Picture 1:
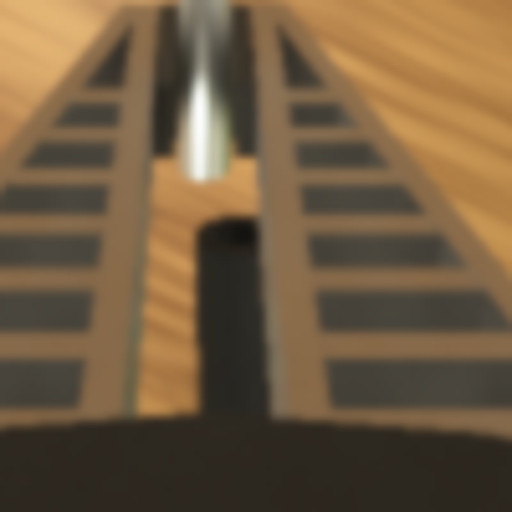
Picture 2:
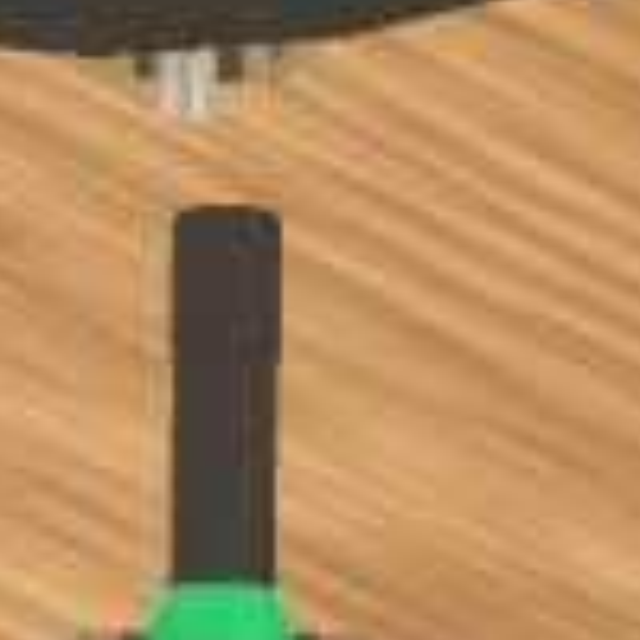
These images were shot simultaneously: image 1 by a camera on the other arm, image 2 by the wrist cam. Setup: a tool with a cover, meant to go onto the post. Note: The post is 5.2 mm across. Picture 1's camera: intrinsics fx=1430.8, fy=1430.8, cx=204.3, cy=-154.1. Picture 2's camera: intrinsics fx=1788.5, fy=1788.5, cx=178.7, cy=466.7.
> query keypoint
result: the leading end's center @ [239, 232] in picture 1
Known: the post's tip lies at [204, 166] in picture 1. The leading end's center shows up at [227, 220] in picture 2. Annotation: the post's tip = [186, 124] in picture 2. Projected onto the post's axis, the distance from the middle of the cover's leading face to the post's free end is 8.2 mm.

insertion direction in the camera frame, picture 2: [0.02, -1.00, 0.02]
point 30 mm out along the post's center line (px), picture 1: [204, 403]
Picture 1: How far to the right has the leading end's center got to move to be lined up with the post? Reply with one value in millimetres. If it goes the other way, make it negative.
-3.7
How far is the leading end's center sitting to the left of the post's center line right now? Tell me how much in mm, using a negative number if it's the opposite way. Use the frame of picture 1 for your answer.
-3.7
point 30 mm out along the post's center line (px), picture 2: [180, 472]
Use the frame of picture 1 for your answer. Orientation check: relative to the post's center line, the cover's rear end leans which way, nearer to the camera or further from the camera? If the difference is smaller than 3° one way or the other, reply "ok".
nearer
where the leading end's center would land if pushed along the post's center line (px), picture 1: [240, 165]
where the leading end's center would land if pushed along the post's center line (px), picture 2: [228, 125]
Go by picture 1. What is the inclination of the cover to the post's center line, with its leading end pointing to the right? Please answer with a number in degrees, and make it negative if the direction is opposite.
0
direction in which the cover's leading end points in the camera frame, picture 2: [0.02, -0.98, 0.17]
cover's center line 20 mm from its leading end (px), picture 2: [223, 448]
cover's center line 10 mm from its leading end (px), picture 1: [239, 321]
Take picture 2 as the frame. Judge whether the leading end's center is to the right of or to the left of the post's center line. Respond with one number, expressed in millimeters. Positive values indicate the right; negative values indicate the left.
+3.7
